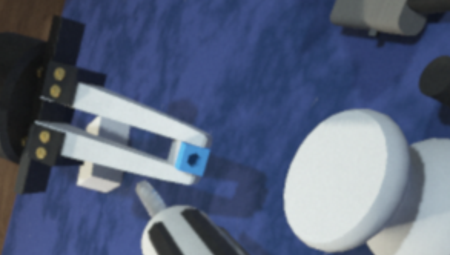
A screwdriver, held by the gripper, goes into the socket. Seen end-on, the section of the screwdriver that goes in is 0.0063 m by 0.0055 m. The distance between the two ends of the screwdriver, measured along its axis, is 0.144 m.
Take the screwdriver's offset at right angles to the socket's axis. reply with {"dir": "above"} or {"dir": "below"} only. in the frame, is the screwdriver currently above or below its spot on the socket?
{"dir": "below"}
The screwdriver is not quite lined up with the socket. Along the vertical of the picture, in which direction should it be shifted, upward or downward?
Upward
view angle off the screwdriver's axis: 16°
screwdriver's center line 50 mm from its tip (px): (167,223)
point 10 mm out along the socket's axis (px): (200,164)
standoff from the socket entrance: 13.6 mm
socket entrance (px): (194,160)
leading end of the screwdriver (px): (143,188)
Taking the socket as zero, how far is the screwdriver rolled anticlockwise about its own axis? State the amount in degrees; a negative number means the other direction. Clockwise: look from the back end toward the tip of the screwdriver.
0
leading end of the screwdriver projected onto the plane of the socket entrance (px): (138,180)
